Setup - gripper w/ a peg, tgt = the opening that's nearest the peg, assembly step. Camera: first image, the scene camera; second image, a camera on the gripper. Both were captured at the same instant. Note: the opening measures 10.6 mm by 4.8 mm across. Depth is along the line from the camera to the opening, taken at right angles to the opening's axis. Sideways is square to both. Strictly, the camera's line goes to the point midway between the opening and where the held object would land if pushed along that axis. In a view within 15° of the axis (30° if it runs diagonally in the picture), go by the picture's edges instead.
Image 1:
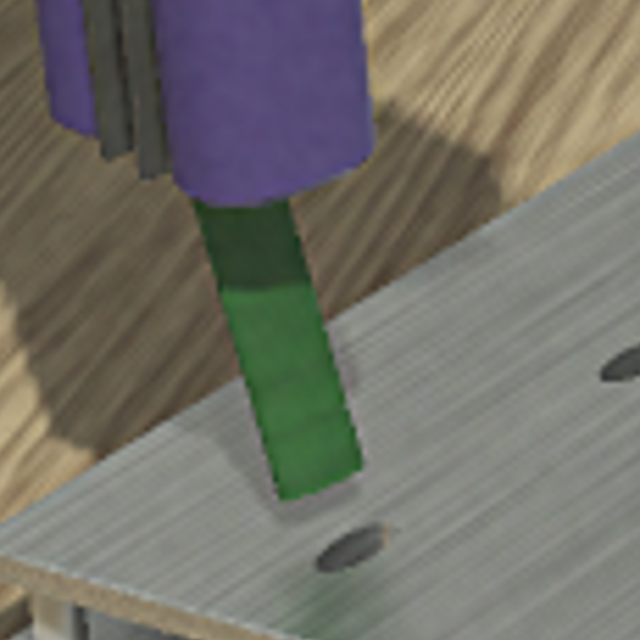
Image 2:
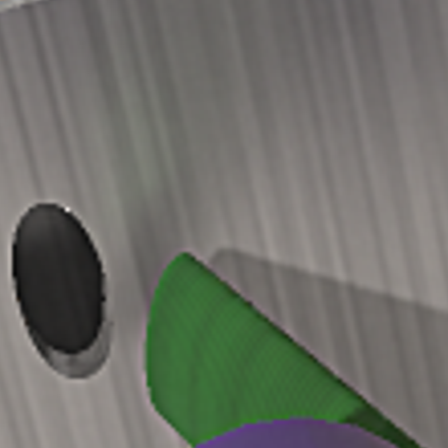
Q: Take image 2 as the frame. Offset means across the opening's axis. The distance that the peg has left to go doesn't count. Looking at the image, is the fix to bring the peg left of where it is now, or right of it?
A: The fix is to bring it left.
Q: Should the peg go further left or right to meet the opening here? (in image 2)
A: left
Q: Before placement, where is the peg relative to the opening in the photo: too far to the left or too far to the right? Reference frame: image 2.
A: It's too far to the right.
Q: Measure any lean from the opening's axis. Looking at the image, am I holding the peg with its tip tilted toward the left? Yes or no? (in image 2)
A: Yes
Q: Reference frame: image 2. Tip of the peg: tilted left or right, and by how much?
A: Left by 14°
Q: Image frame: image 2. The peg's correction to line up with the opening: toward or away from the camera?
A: Toward
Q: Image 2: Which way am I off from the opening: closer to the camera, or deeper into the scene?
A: Deeper into the scene.
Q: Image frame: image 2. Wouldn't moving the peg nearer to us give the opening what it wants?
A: Yes
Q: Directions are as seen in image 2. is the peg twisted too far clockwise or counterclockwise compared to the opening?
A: clockwise
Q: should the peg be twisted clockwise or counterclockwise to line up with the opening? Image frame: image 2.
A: counterclockwise
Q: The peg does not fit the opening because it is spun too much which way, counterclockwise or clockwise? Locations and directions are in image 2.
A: clockwise
